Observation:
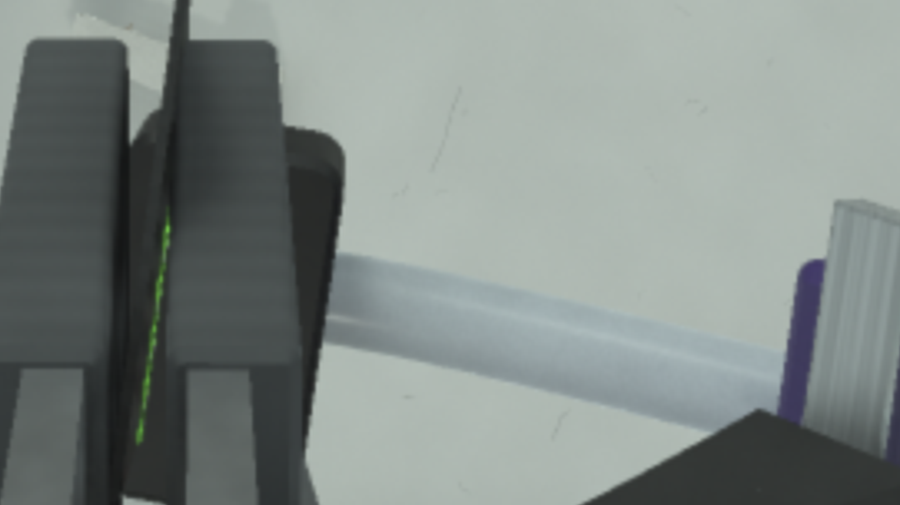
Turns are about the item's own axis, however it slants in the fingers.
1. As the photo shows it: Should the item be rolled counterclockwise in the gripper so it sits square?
yes
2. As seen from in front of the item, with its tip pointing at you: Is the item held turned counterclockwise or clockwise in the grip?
counterclockwise
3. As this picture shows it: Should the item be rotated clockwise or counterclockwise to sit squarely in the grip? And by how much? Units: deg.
counterclockwise, 7.4°
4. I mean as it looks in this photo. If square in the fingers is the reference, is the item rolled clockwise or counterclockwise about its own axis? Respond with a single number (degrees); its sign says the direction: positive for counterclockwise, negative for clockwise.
-7.4
